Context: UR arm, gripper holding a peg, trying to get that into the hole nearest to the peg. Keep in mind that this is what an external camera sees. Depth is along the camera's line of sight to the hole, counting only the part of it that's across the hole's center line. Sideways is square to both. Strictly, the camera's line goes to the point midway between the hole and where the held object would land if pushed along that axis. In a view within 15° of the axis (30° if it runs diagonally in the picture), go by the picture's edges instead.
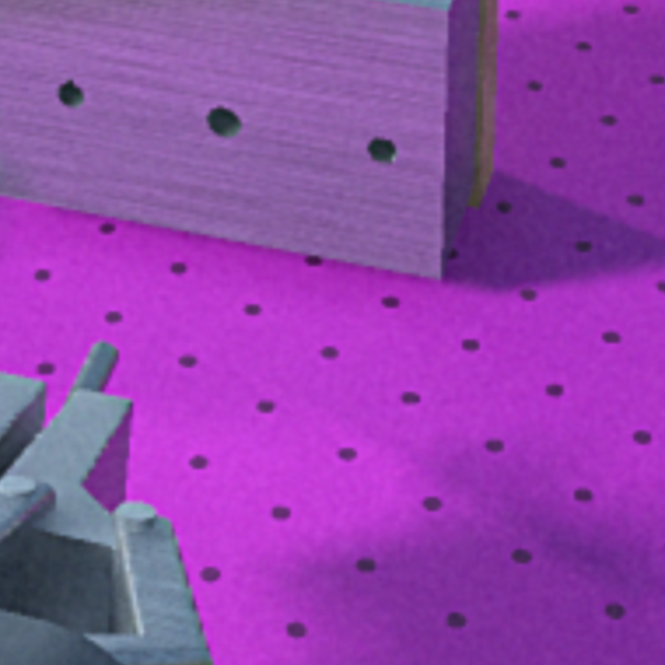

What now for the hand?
Shift the peg 0.1 cm right. Then push it straight in.

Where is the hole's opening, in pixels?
(224,122)

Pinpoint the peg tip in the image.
(105,353)

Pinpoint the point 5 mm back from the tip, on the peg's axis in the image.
(93,377)

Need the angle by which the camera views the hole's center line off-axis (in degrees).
40

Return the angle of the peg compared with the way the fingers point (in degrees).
20

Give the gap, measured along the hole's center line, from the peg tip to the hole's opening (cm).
5.6

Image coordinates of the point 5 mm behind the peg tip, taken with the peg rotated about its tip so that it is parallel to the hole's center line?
(93,377)

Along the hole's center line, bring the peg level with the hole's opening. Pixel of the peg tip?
(219,120)
